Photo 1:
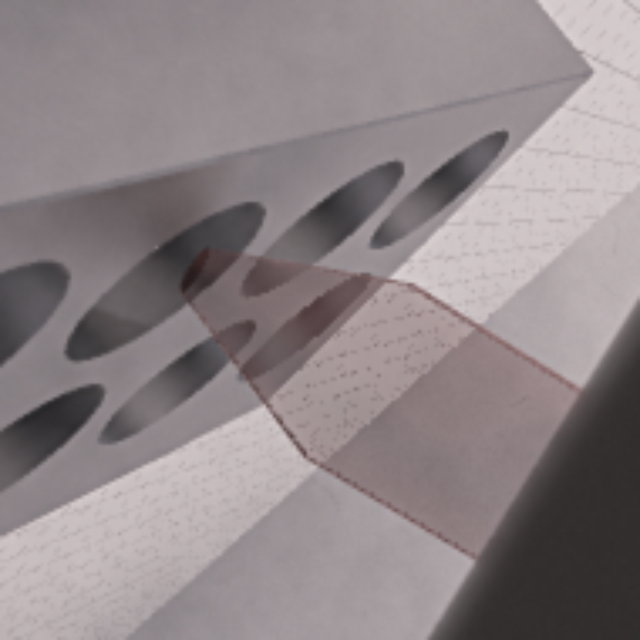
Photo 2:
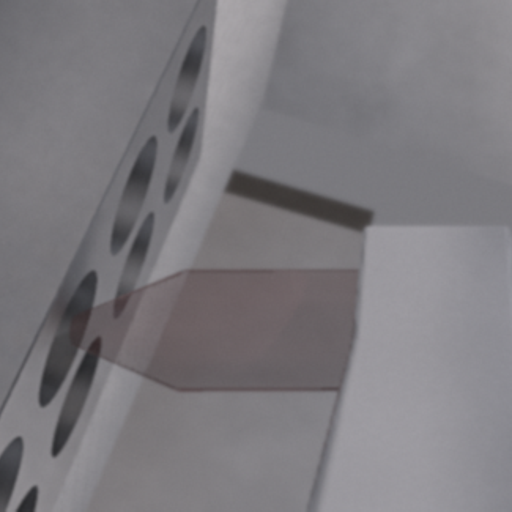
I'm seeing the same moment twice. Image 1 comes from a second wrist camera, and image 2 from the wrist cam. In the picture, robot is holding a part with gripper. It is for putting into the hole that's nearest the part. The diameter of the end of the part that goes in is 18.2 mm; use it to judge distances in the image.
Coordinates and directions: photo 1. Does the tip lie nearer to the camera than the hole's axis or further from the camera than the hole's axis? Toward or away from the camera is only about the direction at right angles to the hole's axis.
nearer
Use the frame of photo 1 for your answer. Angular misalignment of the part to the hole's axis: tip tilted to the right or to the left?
left
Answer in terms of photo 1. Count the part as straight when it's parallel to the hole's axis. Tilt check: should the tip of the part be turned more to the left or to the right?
right
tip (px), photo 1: (194, 270)
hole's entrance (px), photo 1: (168, 282)
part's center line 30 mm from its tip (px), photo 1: (492, 452)
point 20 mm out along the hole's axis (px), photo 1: (320, 458)
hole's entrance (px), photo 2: (69, 337)
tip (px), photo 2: (75, 330)
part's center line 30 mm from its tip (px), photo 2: (273, 329)
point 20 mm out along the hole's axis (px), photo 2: (197, 372)
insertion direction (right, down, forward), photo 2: [-0.95, -0.30, -0.12]
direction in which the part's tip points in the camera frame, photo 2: [-1.00, 0.00, -0.02]
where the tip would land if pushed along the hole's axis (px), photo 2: (69, 328)
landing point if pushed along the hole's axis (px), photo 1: (187, 262)
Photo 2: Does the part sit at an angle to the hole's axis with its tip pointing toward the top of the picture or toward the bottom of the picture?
down
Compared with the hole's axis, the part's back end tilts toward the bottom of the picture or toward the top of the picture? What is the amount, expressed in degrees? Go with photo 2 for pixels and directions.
up, 15°
